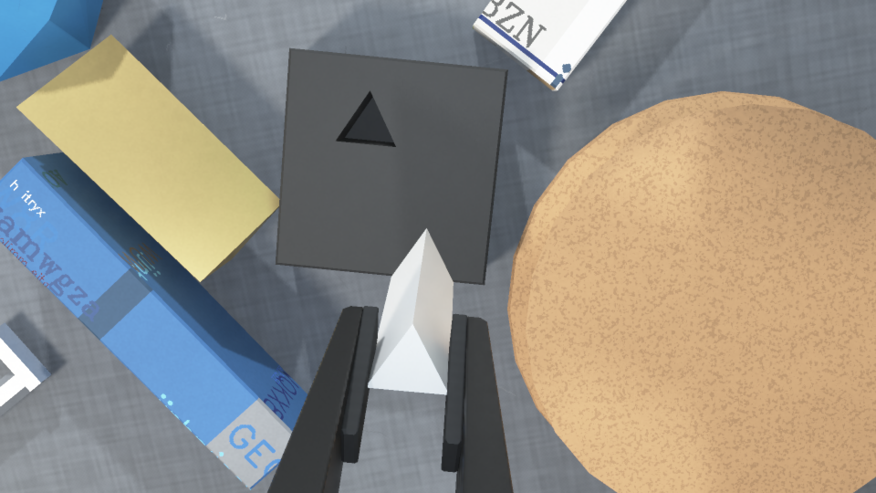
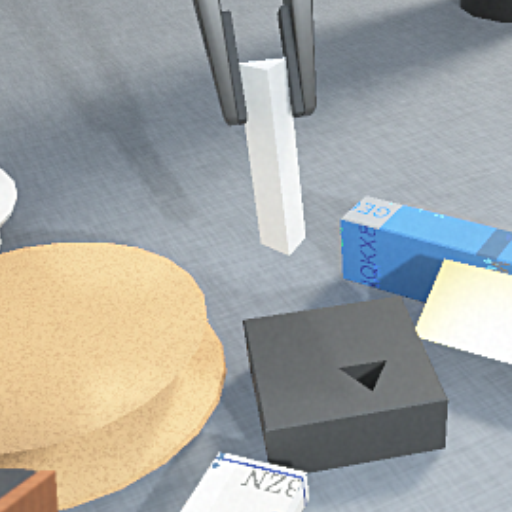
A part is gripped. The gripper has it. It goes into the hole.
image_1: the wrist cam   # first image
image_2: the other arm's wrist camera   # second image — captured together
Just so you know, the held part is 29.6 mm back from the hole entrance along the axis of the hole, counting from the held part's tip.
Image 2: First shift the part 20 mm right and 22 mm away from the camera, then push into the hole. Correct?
Not yet. That move goes the wrong way. Tilt the part's back end 8° toward the camera, pivoting on its tip. Move the part 20 mm right and 22 mm toward the camera. Then guide it straight in.
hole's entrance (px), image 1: (367, 126)
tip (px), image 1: (423, 262)
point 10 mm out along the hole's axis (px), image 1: (362, 127)
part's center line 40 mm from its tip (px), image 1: (412, 346)
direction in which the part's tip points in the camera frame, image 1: [0.03, -0.31, 0.95]
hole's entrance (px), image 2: (365, 373)
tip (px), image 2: (285, 245)
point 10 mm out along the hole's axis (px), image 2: (365, 345)
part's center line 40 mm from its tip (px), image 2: (267, 96)
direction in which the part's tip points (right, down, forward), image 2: [0.06, 0.83, 0.56]
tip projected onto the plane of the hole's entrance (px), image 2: (293, 330)
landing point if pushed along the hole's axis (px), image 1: (428, 238)
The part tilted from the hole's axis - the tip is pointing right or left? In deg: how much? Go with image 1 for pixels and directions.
right, 1°
